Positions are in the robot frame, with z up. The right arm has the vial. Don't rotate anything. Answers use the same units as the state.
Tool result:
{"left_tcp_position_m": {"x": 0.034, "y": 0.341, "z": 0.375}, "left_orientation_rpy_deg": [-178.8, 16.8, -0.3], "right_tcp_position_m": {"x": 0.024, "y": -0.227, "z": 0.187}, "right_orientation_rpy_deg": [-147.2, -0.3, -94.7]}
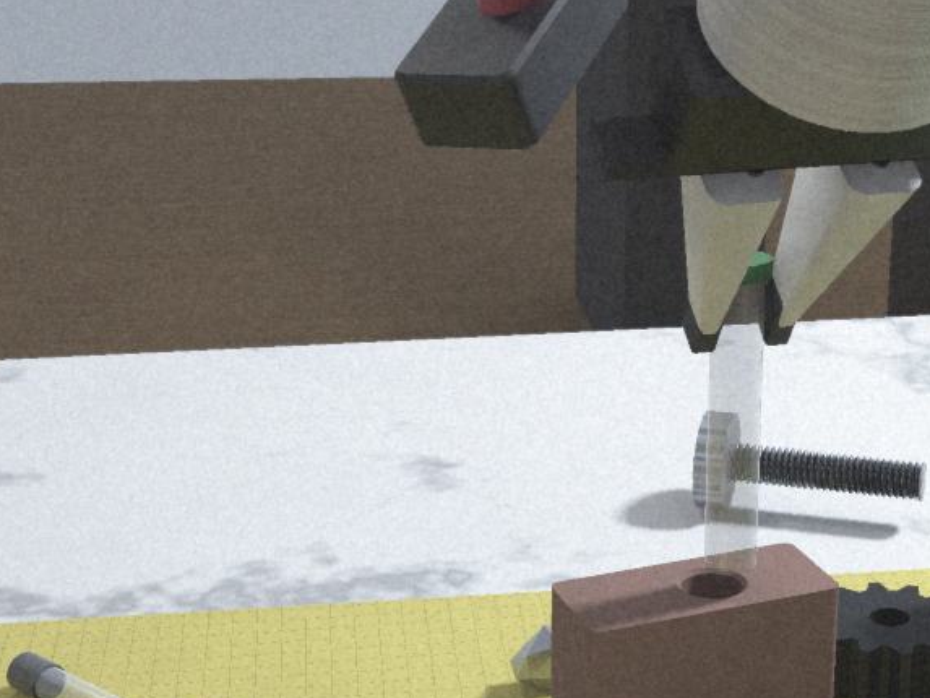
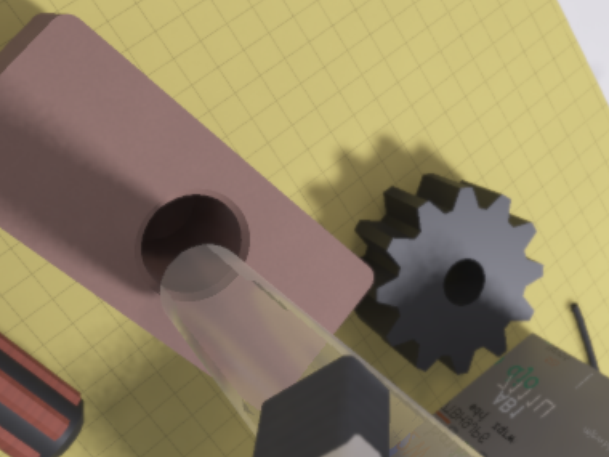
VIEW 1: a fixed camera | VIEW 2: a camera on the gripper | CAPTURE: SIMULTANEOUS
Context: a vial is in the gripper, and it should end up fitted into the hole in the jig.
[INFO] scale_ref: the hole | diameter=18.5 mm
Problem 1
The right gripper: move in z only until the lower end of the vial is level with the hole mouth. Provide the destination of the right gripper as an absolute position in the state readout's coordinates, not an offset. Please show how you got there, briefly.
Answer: Now at {"x": 0.024, "y": -0.227, "z": 0.187}
Move by {"x": 0.000, "y": 0.000, "z": -0.007}
x: 0.024 + 0.000 = 0.024
y: -0.227 + 0.000 = -0.227
z: 0.187 - 0.007 = 0.180
So: {"x": 0.024, "y": -0.227, "z": 0.180}
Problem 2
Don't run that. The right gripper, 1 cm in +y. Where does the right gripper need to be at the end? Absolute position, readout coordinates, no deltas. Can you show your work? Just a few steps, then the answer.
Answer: Now at {"x": 0.024, "y": -0.227, "z": 0.187}
Move by {"x": 0.000, "y": 0.010, "z": 0.000}
x: 0.024 + 0.000 = 0.024
y: -0.227 + 0.010 = -0.217
z: 0.187 + 0.000 = 0.187
So: {"x": 0.024, "y": -0.217, "z": 0.187}
